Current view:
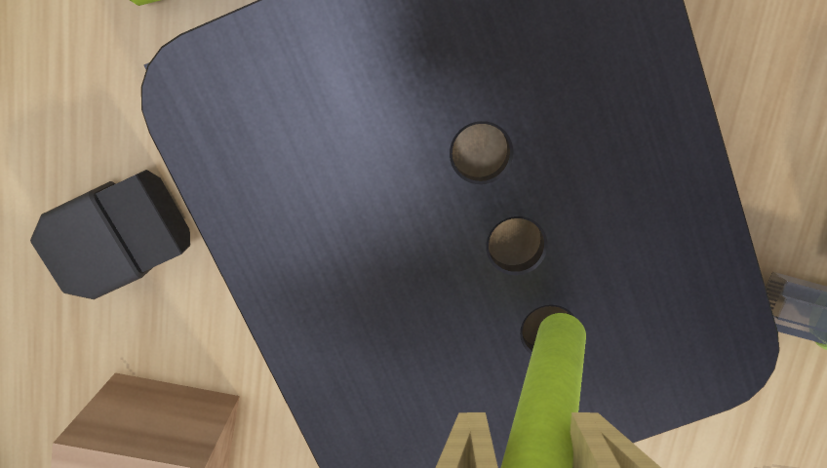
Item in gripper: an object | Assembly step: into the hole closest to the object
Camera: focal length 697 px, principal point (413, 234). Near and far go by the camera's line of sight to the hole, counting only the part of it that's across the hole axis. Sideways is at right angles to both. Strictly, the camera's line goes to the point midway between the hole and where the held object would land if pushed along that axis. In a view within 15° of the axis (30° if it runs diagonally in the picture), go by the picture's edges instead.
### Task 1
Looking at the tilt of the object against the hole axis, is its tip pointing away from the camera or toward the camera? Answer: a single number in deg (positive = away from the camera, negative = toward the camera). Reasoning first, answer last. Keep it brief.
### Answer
Tip at (562, 332)
30 mm back along its center line: (548, 405)
If it were straight, that would be at (601, 410)
The difference has a component of 21.6 px toward the camera
At about 5.62 px/mm, that's 21.6 / 5.62 = 3.8 mm
Its tail end leans asin(3.8 / 30) = 7° that way, so its tip points away from the camera
Answer: +7

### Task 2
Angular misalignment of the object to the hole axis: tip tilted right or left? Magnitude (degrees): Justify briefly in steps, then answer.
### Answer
Tip at (562, 332)
30 mm back along its center line: (548, 405)
If it were straight, that would be at (601, 410)
The difference has a component of 45.4 px left
At about 6.35 px/mm, that's 45.4 / 6.35 = 7.1 mm
Its tail end leans asin(7.1 / 30) = 14° that way, so its tip points right
Answer: right, 14°

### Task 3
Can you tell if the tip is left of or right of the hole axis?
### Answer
right

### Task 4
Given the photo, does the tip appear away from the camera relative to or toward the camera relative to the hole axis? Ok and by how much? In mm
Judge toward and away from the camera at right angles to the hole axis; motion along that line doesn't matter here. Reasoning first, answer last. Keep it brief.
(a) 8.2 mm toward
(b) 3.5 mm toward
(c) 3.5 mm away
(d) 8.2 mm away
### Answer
Tip at (562, 332), hole at (549, 332)
Gap along the axis ≈ 9.6 mm
Pushed straight in, it lands at (553, 314)
Its miss has a component of 15.2 px toward the camera
Scale that way ≈ 4.32 px/mm
Offset = 15.2 / 4.32 = 3.5 mm
Answer: b

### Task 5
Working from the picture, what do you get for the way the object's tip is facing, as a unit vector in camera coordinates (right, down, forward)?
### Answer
[0.27, -0.25, 0.93]

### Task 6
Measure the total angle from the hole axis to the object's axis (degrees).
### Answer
16°
